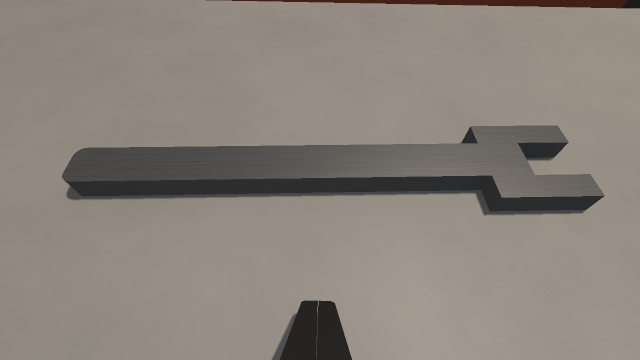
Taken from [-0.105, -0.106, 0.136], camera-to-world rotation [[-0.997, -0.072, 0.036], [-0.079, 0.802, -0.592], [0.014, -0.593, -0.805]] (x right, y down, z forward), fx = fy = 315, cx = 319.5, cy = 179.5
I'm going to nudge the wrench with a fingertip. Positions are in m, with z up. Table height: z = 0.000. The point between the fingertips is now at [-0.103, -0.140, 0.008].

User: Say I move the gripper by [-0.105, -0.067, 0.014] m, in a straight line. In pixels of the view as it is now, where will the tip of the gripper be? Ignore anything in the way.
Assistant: [555, 167]

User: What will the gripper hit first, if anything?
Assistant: Nothing

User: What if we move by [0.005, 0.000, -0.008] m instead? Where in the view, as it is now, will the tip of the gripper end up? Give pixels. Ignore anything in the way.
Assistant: [305, 309]

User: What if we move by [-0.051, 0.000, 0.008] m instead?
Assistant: [457, 311]
